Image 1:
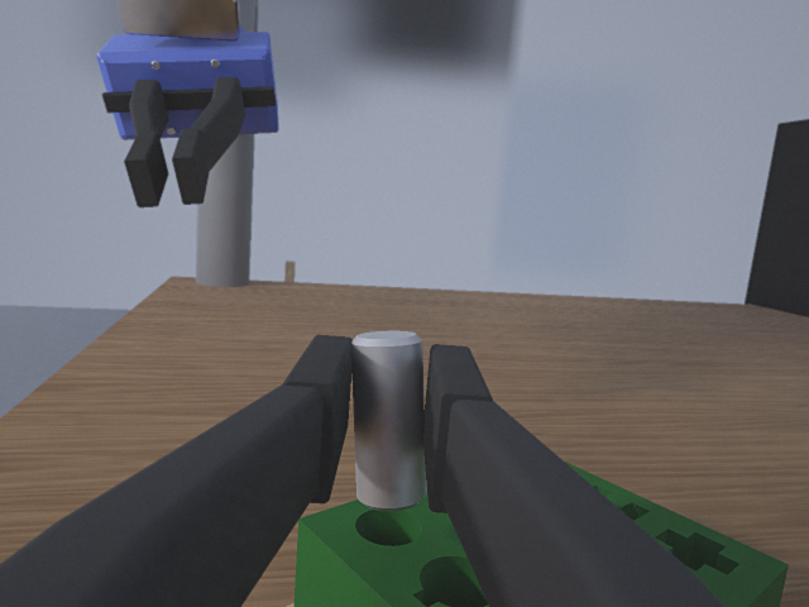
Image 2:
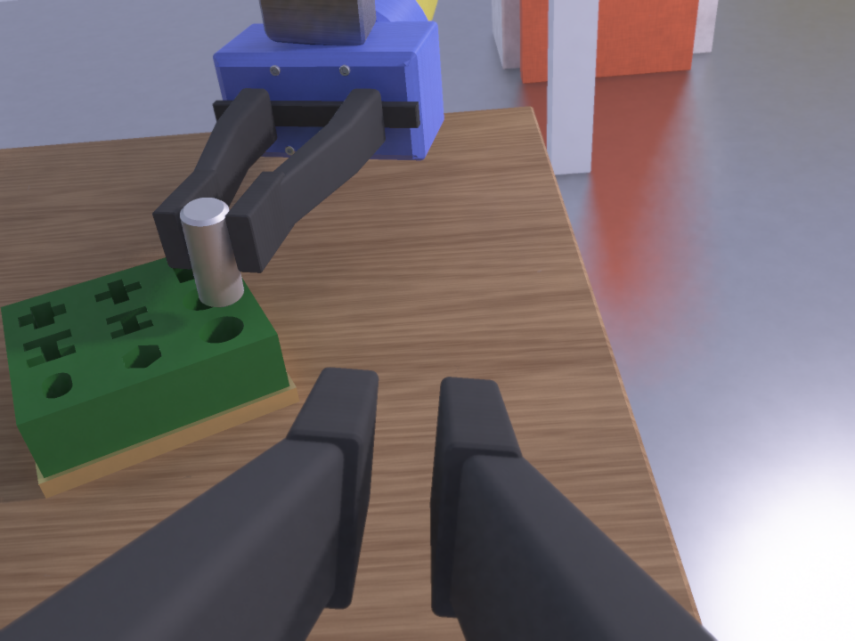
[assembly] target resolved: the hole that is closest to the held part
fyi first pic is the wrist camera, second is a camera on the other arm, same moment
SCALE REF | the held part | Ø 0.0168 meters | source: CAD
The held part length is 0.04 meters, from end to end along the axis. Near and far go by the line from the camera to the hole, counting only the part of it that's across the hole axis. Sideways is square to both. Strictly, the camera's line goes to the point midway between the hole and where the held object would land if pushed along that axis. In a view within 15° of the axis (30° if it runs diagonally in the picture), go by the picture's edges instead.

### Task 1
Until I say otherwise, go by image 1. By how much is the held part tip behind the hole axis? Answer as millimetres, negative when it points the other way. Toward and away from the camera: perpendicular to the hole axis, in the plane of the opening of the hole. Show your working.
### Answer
Image 1: tip at [391, 498], hole at [388, 526]
Image 2: tip at [221, 295], hole at [221, 329]
Let g be the gap along the axis, d the offset away from image 1's camera, and s the offset to the right in image 1
s ≈ 0.2 mm
In image 1 it looks 6.1 mm out along the axis: 0.85 g + 0.52 d = 6.1
In image 2 it looks 12.5 mm out along the axis: 0.83 g - 0.46 d + 0.32 s = 12.5
Solving: g = 11.3 mm, d = -6.7 mm
=> -6.7

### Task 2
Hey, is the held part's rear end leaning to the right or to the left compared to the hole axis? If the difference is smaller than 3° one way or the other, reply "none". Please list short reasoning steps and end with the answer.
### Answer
Tip at [391, 498]
30 mm back along its center line: [387, 376]
If it were straight, that would be at [402, 379]
The difference has a component of 14.5 px to the left
At about 4.27 px/mm, that's 14.5 / 4.27 = 3.4 mm
Its rear end leans asin(3.4 / 30) = 7° that way, so its tip points to the right
=> Left

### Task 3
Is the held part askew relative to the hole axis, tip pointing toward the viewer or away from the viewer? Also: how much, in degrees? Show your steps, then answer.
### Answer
Tip at [391, 498]
30 mm back along its center line: [387, 376]
If it were straight, that would be at [402, 379]
The difference has a component of 3.3 px away from the viewer
At about 1.28 px/mm, that's 3.3 / 1.28 = 2.6 mm
Its rear end leans asin(2.6 / 30) = 5° that way, so its tip points toward the viewer
=> Toward, 5°
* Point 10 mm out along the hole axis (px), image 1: [391, 489]
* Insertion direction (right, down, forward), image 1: [-0.08, 0.98, 0.17]
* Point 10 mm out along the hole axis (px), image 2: [215, 308]
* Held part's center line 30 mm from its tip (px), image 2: [208, 231]
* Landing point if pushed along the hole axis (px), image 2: [228, 319]
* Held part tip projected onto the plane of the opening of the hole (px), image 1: [388, 541]

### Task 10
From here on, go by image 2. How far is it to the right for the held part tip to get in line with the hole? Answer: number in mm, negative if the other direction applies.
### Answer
-3.6

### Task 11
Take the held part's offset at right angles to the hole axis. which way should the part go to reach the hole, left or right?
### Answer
left

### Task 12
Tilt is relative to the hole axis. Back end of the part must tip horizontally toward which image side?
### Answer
Left

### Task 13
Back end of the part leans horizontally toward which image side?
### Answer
Right
